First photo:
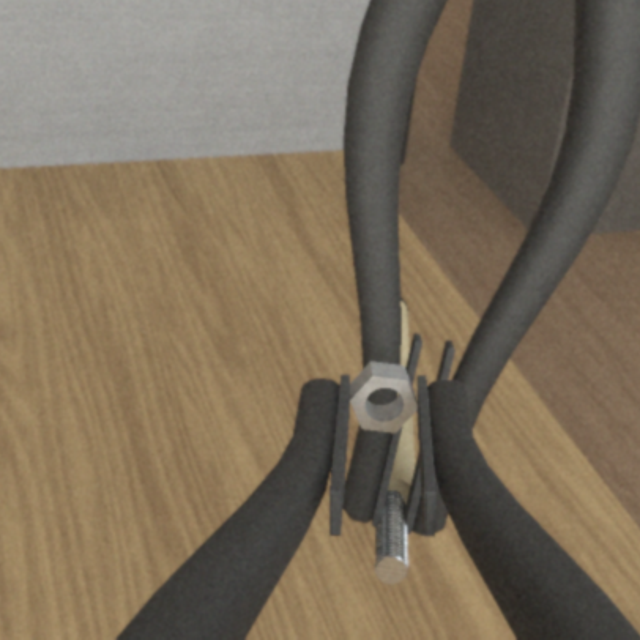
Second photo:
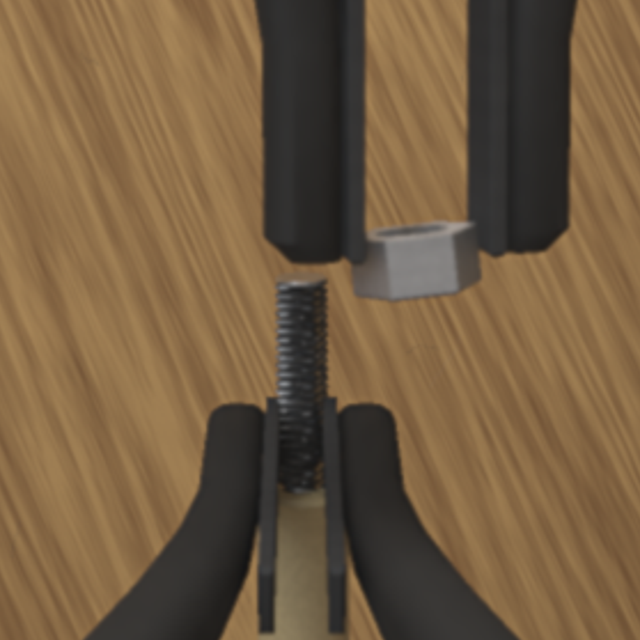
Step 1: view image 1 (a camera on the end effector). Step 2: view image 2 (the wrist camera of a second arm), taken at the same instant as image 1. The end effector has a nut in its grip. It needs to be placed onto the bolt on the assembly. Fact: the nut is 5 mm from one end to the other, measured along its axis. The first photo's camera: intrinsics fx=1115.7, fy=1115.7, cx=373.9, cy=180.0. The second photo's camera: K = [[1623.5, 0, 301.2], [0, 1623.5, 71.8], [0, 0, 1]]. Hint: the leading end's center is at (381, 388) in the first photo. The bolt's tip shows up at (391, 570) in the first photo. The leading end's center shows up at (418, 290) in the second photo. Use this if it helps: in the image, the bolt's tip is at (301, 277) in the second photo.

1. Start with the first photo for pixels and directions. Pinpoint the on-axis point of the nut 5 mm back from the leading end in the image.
(384, 404)
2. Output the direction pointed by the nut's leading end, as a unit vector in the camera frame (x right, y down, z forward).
[-0.07, -0.33, 0.94]
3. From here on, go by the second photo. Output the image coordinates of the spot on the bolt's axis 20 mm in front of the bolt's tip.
(299, 93)
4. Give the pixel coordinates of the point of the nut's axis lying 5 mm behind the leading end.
(412, 232)
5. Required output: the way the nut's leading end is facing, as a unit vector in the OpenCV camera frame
[0.11, 0.99, 0.02]
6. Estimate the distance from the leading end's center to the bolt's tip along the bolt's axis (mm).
6.8 mm
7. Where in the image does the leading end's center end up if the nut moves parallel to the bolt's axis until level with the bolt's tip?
(418, 367)
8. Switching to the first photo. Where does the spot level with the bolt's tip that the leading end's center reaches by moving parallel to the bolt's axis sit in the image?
(382, 371)
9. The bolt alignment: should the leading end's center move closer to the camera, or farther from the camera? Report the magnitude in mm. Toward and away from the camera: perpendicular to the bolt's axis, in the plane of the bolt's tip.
Farther, 38.0 mm
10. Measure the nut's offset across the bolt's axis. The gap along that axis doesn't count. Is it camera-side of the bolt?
Yes.
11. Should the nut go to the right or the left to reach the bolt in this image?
The right
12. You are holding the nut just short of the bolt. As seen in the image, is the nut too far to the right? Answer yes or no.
No
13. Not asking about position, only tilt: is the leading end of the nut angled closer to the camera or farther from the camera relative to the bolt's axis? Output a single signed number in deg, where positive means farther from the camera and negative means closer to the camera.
-5.2
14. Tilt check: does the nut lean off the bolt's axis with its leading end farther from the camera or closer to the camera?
Closer
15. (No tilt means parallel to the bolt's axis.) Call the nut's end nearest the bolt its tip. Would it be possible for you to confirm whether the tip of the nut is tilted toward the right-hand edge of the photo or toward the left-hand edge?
It is tilted toward the left-hand edge.
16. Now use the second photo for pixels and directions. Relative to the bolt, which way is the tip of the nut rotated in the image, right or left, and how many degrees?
Right, 6.1 degrees
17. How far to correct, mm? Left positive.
11.2 mm
